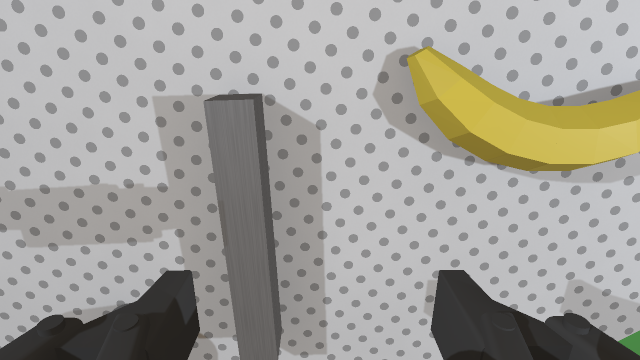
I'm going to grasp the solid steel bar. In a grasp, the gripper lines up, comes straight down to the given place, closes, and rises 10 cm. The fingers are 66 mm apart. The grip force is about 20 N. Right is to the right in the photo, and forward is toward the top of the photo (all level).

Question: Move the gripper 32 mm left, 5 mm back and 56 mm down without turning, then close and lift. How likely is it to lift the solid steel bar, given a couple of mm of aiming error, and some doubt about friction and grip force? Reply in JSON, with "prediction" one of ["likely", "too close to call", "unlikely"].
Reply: {"prediction": "unlikely"}

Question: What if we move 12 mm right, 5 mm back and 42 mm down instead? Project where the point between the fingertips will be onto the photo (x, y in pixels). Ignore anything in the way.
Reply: (347, 239)

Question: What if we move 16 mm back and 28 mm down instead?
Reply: (316, 287)
